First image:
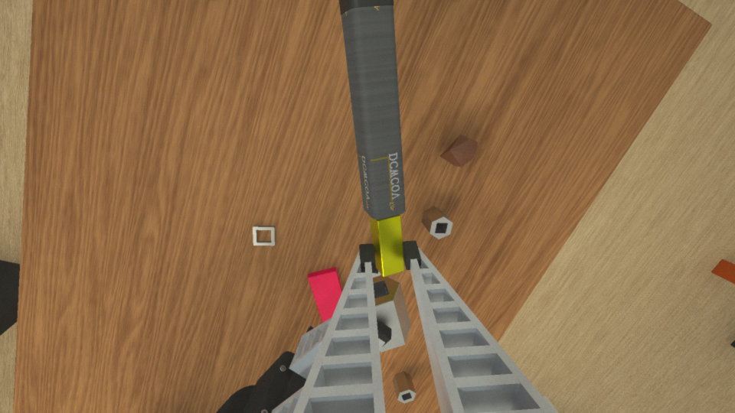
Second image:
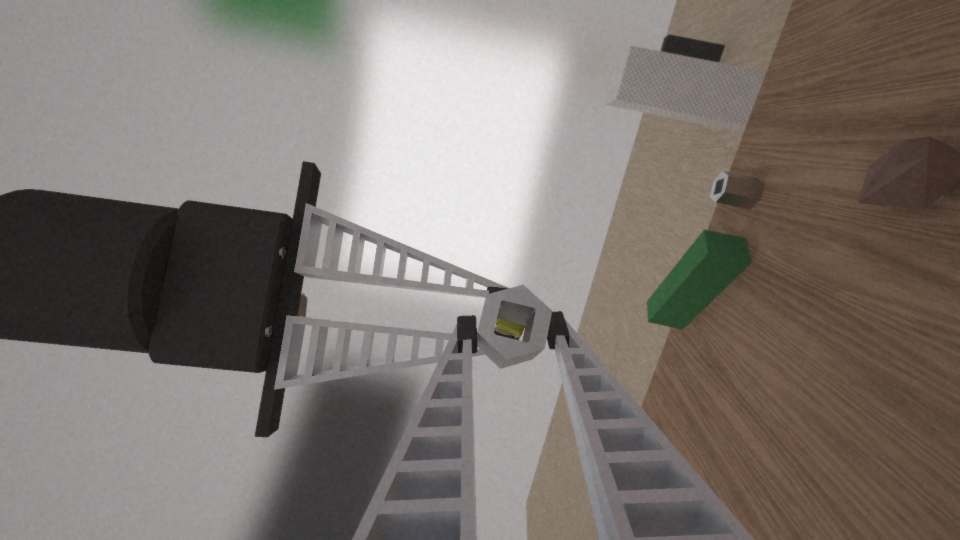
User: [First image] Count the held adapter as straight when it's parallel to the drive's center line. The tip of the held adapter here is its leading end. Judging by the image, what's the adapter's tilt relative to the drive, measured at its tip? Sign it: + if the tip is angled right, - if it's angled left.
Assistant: -8°
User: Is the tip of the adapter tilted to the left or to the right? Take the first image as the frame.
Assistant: The tip is tilted to the left.
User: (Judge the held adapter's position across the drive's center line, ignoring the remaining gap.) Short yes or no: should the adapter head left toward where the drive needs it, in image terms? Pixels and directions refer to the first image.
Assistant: No
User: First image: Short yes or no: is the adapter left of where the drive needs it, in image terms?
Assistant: Yes
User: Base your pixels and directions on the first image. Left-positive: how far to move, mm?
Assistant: -8.7 mm
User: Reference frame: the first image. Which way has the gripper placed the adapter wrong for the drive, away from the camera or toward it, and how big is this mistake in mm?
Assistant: Toward the camera, 3.0 mm.
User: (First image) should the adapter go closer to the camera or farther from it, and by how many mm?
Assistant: farther from the camera, 3.0 mm
